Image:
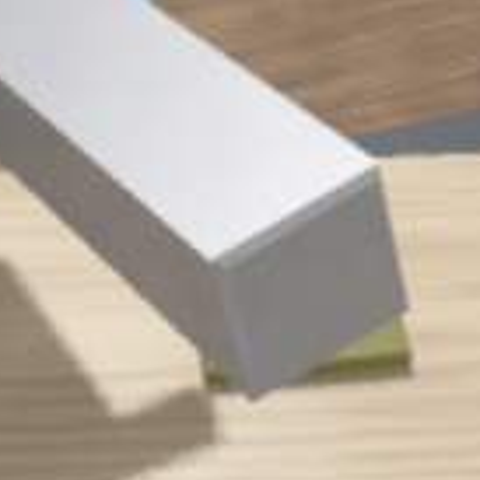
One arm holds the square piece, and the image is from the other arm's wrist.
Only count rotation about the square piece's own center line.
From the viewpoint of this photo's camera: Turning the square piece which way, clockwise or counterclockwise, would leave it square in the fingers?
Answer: clockwise

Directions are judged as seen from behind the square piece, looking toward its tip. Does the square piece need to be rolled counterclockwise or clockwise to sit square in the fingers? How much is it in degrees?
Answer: counterclockwise, 10°

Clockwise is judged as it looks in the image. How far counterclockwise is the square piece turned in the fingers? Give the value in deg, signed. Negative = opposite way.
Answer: 10

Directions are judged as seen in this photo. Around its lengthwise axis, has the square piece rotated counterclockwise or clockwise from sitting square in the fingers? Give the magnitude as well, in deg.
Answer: counterclockwise, 10°
